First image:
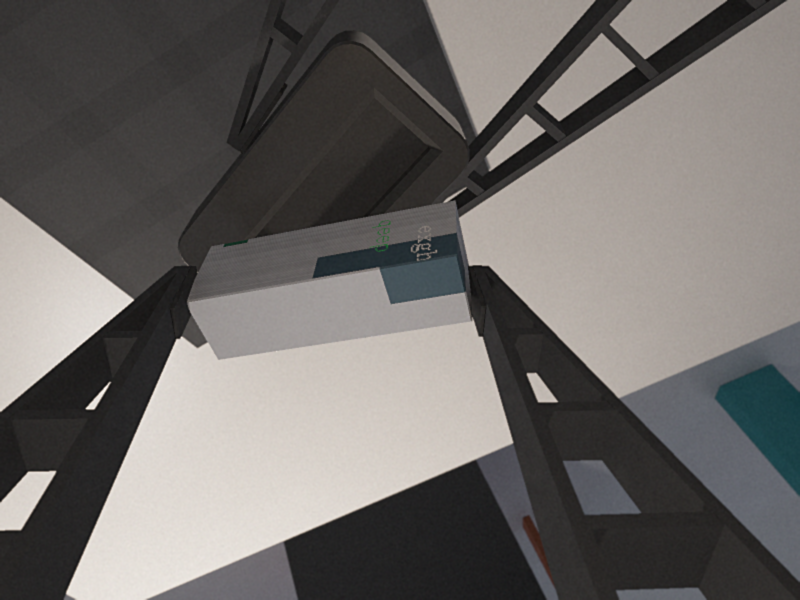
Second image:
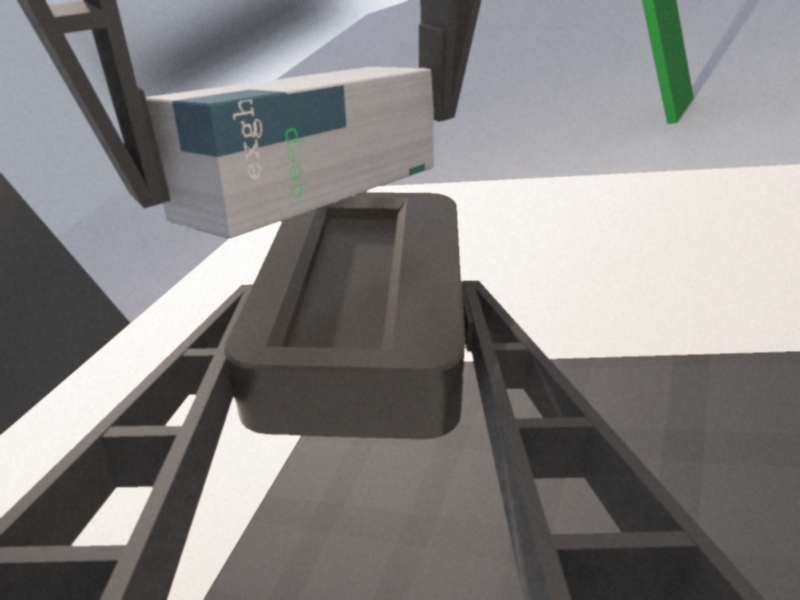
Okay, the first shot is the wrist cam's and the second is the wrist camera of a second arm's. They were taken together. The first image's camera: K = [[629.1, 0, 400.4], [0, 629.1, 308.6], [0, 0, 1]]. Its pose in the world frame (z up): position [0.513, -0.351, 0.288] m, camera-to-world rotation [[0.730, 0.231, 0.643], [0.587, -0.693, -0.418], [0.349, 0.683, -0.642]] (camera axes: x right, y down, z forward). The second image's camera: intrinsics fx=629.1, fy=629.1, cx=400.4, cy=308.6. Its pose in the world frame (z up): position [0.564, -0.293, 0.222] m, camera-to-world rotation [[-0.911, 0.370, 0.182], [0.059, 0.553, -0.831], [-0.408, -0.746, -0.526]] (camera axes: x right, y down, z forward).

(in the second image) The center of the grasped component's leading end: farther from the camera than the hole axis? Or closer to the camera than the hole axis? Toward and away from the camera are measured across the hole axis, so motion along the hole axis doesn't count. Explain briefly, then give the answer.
The second image: leading end at (316, 192), hole at (349, 258)
The first image: leading end at (340, 254), hole at (325, 213)
Let g be the gap along the axis, d the offset away from the second image's camera, and s the offset to the right in the second image
s ≈ -5.6 mm
In the second image it looks 13.6 mm out along the axis: 0.87 g + 0.49 d + 0.01 s = 13.6
In the first image it looks 8.7 mm out along the axis: 0.4 g + 0.86 d - 0.32 s = 8.7
Solving: g = 15.1 mm, d = 1.0 mm
Answer: Farther
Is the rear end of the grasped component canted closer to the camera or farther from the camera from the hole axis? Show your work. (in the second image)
Leading end at (316, 192)
20 mm back along its center line: (307, 87)
If it were straight, that would be at (307, 90)
The difference has a component of 4.6 px farther from the camera
At about 1.48 px/mm, that's 4.6 / 1.48 = 3.1 mm
Its rear end leans asin(3.1 / 20) = 9° that way, so its leading end points closer to the camera
Answer: Farther
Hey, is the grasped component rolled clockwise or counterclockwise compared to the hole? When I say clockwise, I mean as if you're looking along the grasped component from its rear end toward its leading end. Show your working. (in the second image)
Across its leading end, its midline runs from (197, 231) to (403, 163)
Matched to the hole, that would run from (285, 239) to (337, 160)
So it's rolled about 34° clockwise
Answer: Clockwise
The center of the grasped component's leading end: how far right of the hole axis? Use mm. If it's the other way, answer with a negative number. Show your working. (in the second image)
Leading end at (316, 192), hole at (349, 258)
Gap along the axis ≈ 15.1 mm
Pushed straight in, it lands at (323, 257)
Its miss has a component of 26.5 px left
Scale that way ≈ 4.7 px/mm
Offset = 26.5 / 4.7 = 5.6 mm
Answer: -5.6
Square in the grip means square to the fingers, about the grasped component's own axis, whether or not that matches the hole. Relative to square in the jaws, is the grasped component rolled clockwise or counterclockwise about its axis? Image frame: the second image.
Counterclockwise
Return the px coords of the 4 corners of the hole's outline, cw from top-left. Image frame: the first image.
(374, 99), (431, 151), (284, 308), (228, 270)
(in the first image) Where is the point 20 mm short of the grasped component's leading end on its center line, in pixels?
(328, 309)
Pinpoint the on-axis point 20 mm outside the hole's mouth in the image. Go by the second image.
(343, 169)
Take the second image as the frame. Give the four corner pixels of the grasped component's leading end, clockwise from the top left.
(167, 222), (374, 159), (433, 168), (230, 240)
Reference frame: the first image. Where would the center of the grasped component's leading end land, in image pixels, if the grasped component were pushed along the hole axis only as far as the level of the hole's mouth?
(342, 227)
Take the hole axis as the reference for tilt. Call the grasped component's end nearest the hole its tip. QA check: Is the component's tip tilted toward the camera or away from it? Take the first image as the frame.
The tip is tilted 8° toward the camera.
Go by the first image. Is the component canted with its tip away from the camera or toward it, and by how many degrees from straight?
Tip toward the camera, 8°
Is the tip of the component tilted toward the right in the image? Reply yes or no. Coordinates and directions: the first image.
yes
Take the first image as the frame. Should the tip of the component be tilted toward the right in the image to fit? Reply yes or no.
no
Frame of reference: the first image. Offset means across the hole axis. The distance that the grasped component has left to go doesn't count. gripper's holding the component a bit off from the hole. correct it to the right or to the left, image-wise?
to the left
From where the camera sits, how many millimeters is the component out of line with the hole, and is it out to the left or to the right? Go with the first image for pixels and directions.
4.8 mm, to the right
